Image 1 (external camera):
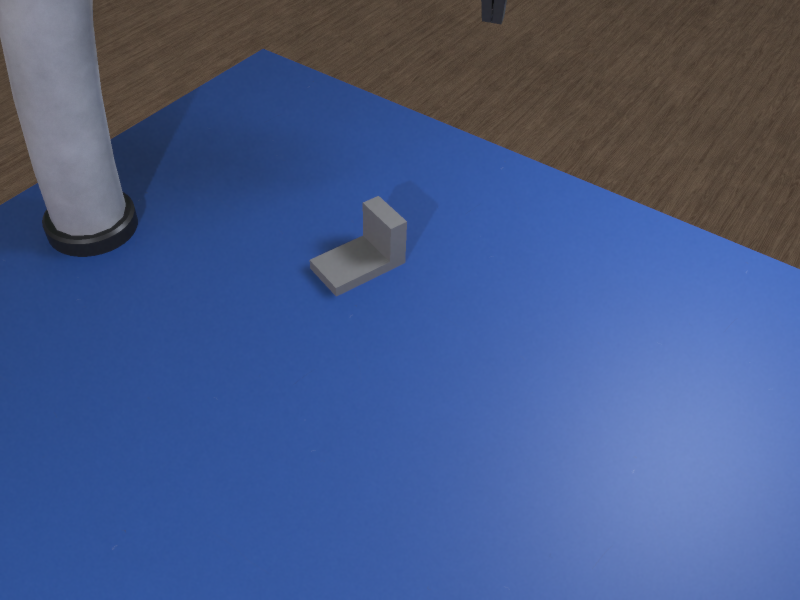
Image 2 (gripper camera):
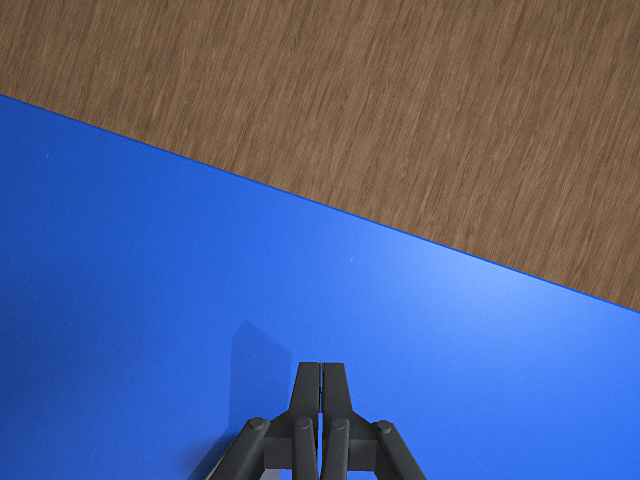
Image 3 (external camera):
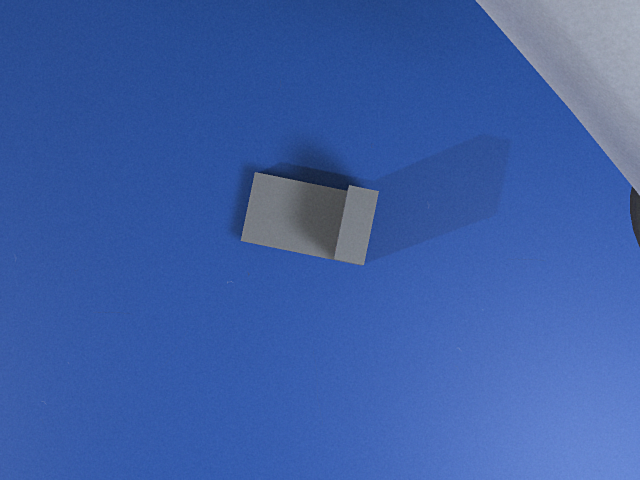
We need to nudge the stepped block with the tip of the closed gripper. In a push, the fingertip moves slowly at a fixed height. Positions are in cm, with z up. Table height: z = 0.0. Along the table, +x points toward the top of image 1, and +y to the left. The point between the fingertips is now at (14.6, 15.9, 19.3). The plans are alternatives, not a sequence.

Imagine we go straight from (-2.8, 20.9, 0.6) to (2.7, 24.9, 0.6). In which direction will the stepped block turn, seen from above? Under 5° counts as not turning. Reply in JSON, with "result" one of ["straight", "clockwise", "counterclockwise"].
{"result": "counterclockwise"}

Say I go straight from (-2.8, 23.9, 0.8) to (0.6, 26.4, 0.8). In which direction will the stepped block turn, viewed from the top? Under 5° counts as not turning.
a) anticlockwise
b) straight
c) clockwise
b

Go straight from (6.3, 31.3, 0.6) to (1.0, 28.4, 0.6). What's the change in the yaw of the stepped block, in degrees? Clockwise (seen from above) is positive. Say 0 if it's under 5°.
-36

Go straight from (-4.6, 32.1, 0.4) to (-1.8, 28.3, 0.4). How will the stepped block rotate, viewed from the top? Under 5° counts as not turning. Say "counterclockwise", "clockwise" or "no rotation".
counterclockwise

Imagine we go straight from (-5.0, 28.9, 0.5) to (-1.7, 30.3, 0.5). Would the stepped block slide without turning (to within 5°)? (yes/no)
no

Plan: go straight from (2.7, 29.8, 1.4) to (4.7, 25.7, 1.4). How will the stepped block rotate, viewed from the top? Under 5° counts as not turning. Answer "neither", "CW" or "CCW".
CW

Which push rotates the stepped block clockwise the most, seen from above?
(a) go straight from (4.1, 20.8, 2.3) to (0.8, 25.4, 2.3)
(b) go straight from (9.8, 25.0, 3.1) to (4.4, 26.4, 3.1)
(a)

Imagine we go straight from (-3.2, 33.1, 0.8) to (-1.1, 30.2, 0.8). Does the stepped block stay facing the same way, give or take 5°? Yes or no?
Yes

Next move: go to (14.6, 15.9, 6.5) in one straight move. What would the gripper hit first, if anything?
Nothing
